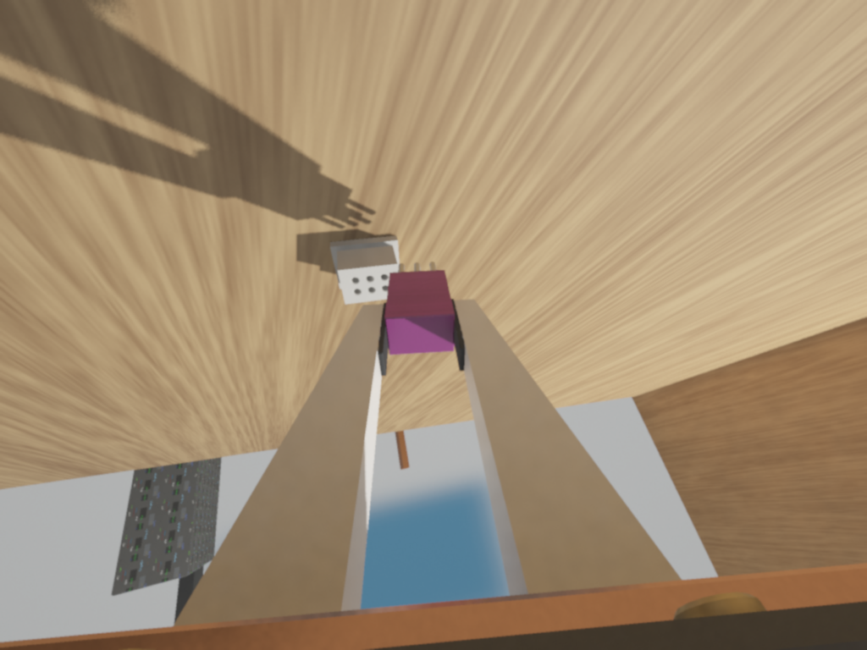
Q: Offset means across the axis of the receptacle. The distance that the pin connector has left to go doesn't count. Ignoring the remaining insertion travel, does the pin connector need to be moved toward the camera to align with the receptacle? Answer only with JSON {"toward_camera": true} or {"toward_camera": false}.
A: {"toward_camera": false}
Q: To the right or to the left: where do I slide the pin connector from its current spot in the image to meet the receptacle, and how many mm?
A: To the left, 16.7 mm
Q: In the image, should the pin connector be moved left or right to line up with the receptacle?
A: Left
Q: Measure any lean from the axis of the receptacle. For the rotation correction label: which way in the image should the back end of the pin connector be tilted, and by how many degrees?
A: Right, 7.8°
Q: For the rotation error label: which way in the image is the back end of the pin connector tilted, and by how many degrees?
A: Left, 7.8°
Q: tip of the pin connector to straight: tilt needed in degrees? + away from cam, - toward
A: -12.4°
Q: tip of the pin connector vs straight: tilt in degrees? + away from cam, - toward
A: +12.4°
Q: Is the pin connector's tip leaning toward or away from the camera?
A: It's leaning away from the camera.
